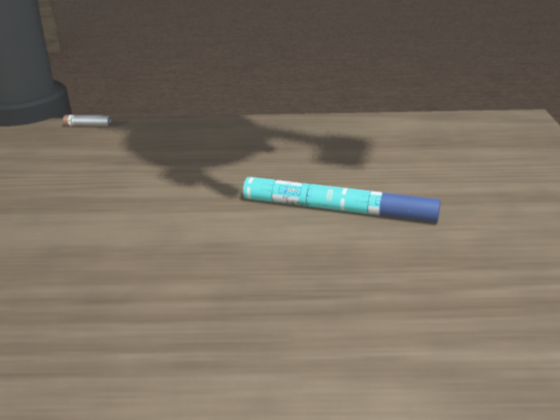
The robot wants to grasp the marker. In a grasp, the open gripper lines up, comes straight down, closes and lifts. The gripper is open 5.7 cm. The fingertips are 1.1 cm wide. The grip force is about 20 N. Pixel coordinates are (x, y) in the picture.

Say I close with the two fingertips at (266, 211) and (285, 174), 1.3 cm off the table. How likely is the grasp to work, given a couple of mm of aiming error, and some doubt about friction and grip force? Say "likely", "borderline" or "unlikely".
borderline
